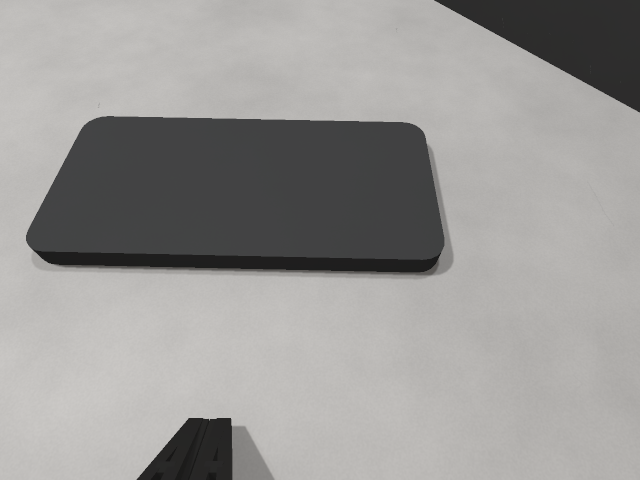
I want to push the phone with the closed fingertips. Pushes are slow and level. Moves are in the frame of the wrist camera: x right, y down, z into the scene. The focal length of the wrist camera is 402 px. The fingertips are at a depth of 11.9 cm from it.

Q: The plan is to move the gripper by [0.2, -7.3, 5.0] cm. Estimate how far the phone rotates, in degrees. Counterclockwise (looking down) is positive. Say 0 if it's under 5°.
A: 0

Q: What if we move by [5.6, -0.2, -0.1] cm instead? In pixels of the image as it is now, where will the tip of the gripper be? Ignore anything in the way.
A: [399, 418]
